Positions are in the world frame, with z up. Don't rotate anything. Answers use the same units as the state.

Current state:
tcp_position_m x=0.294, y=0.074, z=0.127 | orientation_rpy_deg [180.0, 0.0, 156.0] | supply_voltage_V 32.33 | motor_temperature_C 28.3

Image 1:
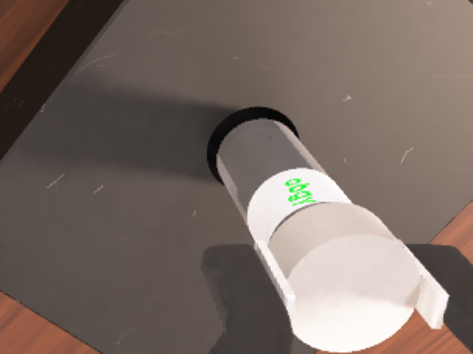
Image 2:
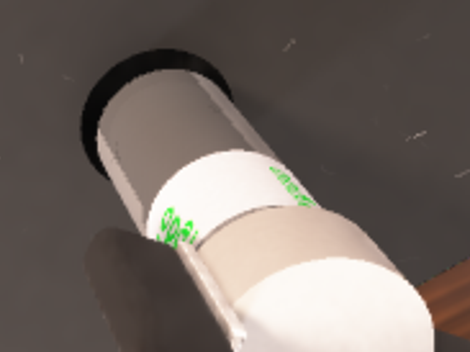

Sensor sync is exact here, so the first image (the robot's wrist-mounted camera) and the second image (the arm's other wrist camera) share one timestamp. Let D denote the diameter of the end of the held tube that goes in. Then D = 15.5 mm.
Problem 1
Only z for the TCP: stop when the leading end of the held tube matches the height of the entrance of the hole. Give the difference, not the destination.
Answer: x=0.000, y=0.000, z=-0.003
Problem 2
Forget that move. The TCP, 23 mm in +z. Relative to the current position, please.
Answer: x=0.000, y=0.000, z=0.023
